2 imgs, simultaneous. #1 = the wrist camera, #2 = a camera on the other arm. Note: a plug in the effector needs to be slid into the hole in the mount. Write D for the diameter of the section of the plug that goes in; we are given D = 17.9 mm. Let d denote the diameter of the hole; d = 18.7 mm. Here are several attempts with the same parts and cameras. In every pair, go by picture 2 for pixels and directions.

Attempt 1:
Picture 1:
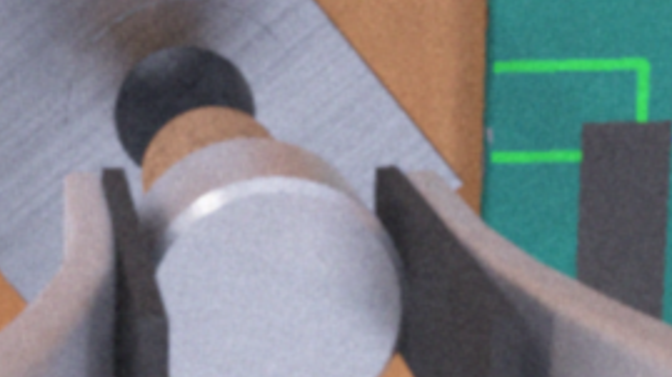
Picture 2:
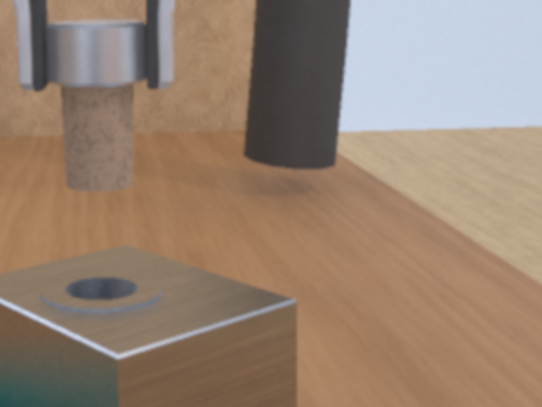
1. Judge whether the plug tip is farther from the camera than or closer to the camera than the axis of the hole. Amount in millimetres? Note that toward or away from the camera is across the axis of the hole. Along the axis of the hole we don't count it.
0.0 mm
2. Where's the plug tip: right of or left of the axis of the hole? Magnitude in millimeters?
0.0 mm
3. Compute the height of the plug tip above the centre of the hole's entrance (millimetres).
27.0 mm

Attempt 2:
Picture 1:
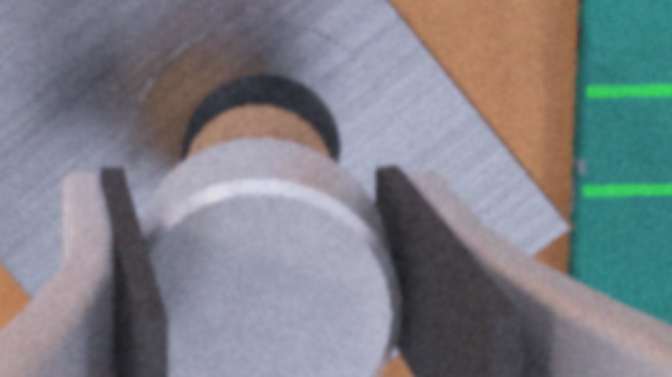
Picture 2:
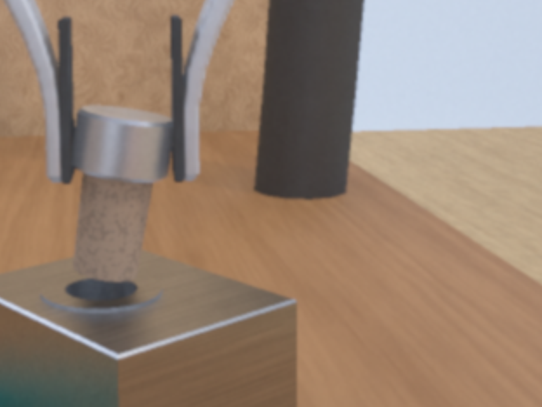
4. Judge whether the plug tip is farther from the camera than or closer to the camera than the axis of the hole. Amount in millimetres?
Farther, 1.6 mm
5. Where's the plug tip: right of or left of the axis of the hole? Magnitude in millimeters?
Right, 1.0 mm
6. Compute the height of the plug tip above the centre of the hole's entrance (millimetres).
4.1 mm

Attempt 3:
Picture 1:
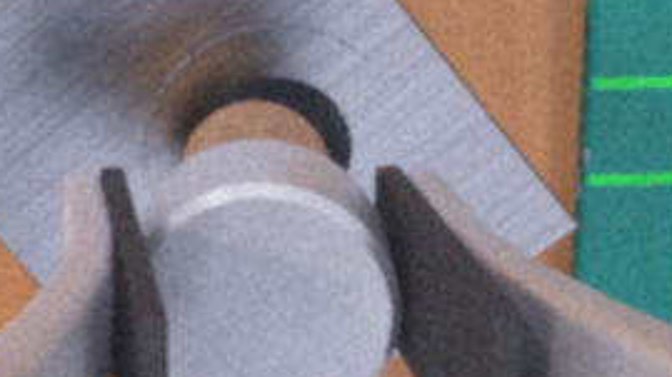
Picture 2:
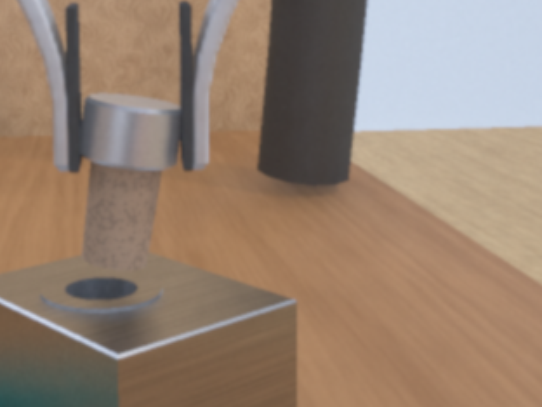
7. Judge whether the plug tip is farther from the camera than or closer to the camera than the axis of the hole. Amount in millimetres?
Closer, 0.4 mm
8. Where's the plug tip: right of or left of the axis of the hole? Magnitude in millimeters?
Right, 3.4 mm
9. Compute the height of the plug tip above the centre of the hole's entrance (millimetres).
7.5 mm

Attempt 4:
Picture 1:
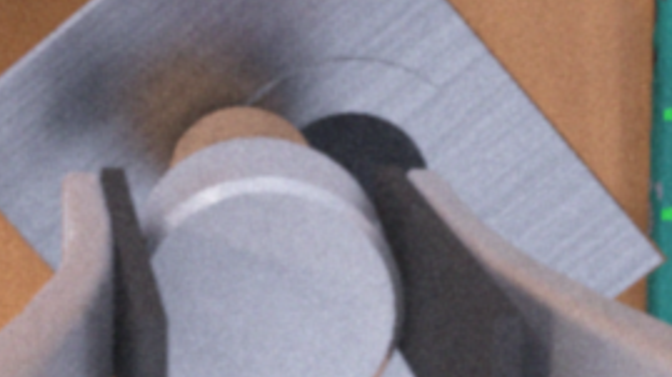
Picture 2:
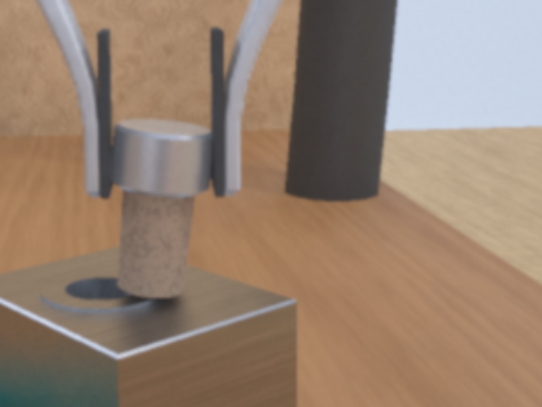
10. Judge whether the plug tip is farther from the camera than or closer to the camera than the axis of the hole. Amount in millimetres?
Closer, 2.4 mm
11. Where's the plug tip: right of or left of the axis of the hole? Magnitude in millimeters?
Right, 12.5 mm
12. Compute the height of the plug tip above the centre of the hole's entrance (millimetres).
1.0 mm

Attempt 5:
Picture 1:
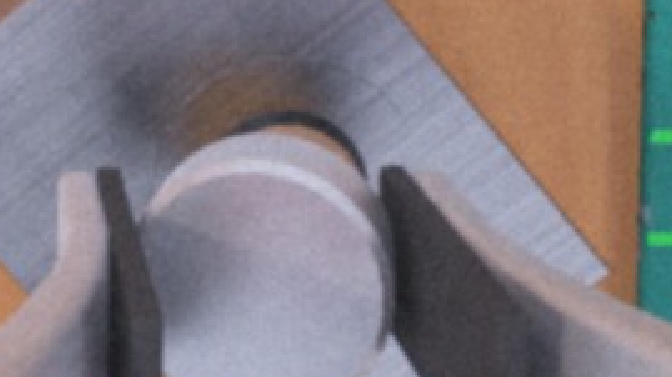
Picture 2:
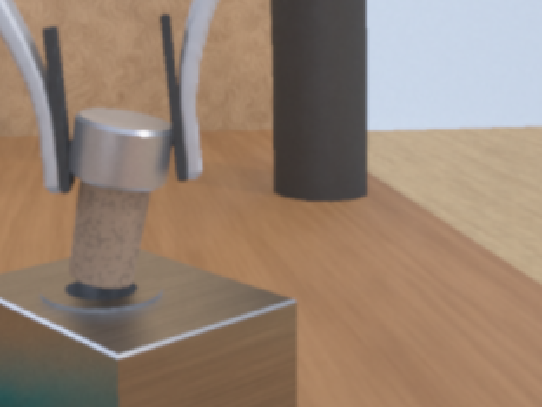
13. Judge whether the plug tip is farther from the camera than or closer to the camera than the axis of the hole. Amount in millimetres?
0.0 mm
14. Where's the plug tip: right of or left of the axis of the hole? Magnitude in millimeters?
Right, 0.1 mm
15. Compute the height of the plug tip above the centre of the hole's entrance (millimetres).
3.5 mm

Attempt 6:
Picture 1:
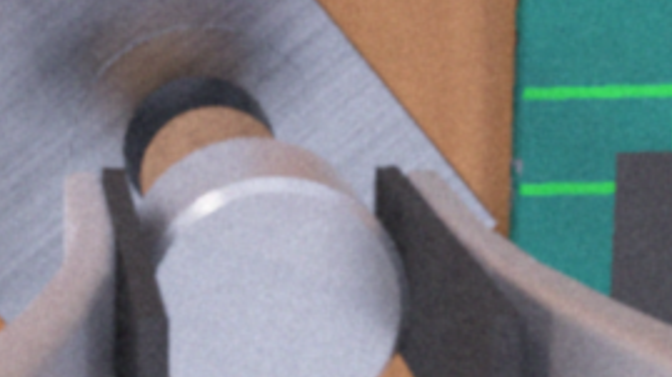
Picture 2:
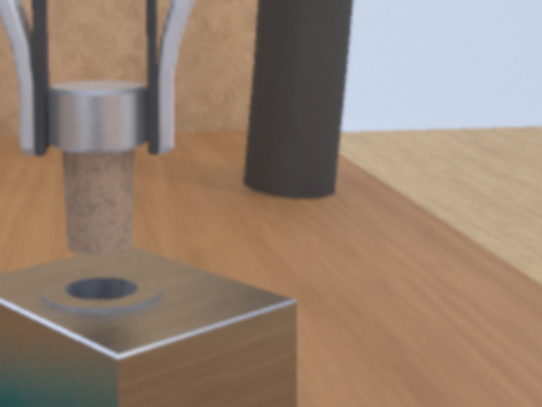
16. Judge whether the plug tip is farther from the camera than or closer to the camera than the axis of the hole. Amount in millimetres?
Closer, 0.1 mm
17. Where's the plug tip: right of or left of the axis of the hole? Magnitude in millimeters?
Left, 0.1 mm
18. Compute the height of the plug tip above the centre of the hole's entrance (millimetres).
11.1 mm
